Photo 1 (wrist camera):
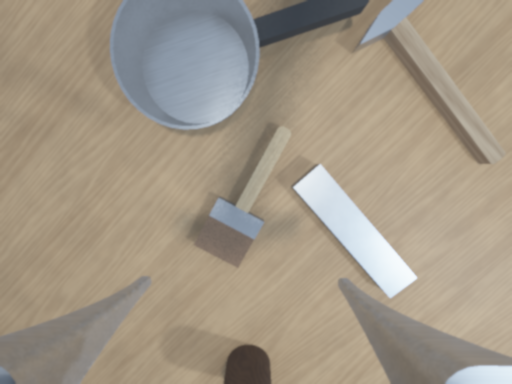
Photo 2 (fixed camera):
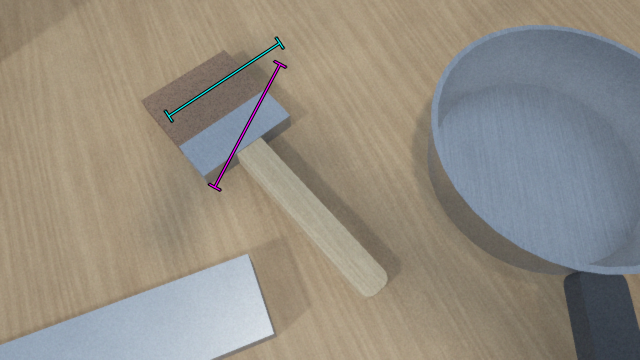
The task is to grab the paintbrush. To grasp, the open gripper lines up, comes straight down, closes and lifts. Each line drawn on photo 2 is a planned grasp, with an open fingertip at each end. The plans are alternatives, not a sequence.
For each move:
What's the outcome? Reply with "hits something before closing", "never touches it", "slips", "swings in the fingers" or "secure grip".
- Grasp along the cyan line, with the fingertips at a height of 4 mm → hits something before closing
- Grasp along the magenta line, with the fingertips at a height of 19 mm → never touches it
